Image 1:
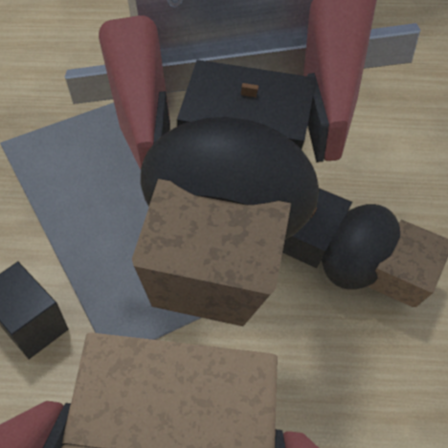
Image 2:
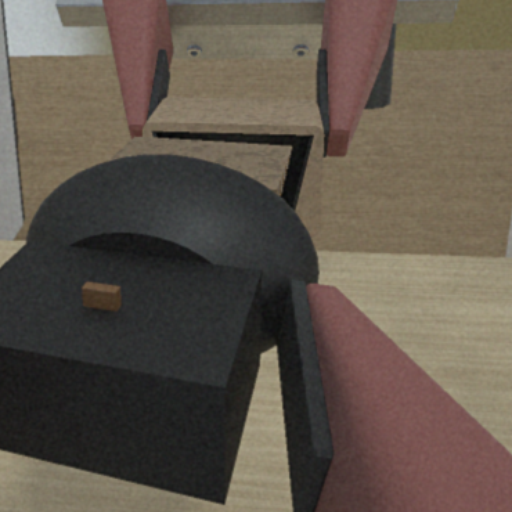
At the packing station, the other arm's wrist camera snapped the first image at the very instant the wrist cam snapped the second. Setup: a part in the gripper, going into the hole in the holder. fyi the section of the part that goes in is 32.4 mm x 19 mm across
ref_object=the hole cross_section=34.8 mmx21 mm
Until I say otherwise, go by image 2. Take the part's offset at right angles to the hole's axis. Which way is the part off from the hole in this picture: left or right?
left
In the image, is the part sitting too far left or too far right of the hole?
Left
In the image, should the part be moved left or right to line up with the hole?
Right
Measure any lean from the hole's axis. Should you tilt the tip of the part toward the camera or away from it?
away
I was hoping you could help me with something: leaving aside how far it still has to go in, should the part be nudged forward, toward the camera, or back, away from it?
back
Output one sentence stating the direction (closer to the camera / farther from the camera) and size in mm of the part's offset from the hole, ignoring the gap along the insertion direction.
The part is 4 mm closer to the camera.
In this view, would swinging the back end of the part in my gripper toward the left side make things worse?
Yes
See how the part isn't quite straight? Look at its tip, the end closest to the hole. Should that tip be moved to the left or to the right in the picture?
Left
